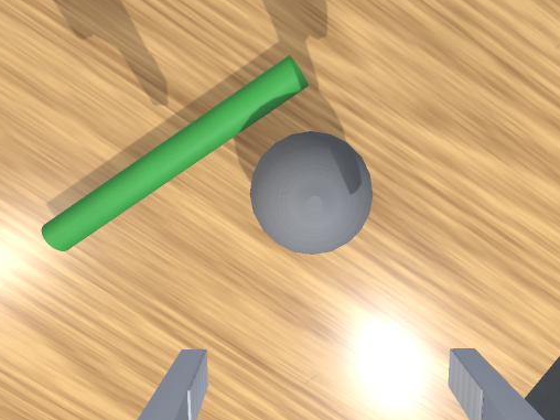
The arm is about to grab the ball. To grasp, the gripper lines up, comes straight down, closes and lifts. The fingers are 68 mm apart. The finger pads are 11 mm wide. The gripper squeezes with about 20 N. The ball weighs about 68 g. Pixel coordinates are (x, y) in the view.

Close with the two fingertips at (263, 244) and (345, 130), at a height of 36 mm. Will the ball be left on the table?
No.
